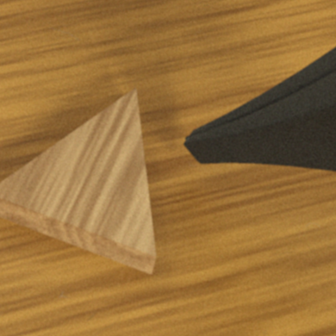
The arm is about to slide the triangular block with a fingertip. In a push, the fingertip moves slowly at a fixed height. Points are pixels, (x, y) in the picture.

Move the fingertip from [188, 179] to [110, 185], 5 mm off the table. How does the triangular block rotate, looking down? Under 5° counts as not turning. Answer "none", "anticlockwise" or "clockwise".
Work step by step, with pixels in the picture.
In the picture, it goes mostly left.
The center of mass is at [92, 185].
The push's line passes through the center of mass.
Pushing left, through the center of mass, slides it with almost no turn.
Answer: none
